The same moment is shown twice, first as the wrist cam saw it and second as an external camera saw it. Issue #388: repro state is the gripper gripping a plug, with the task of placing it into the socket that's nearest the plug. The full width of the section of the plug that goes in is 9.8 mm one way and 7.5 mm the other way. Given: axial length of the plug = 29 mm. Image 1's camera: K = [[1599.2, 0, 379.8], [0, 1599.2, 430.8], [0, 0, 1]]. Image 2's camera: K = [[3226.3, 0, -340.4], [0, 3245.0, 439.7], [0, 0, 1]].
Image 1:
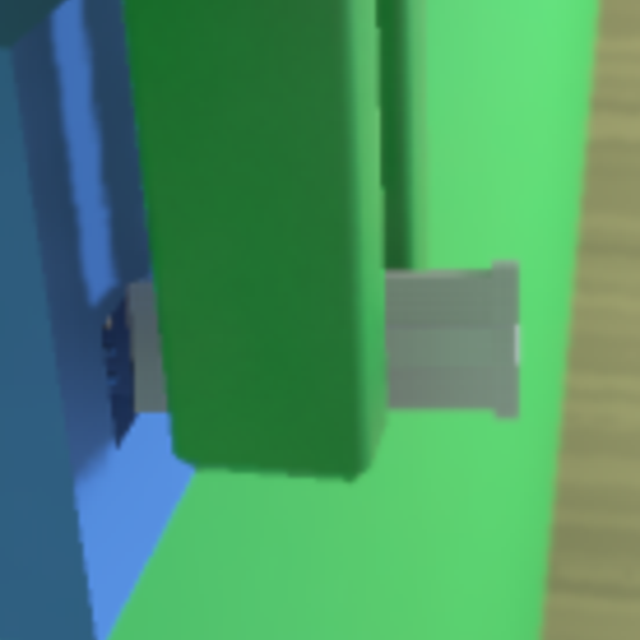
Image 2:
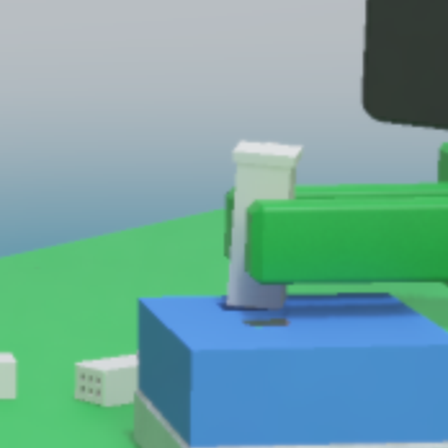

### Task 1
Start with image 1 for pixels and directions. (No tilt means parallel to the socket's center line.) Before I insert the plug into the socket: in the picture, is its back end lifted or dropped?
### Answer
Lifted
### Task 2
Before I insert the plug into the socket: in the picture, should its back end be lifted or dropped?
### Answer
Dropped
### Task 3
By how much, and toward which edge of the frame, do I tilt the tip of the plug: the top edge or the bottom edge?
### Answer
5° toward the top edge
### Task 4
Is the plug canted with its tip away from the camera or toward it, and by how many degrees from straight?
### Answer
Tip toward the camera, 5°
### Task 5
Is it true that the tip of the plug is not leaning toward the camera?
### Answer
No
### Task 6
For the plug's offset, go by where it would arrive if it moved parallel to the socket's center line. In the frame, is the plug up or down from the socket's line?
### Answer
It's up from the line in the frame.
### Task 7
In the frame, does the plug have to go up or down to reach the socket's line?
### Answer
It has to go down in the frame.
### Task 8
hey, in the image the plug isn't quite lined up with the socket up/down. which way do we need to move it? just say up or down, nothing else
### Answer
down
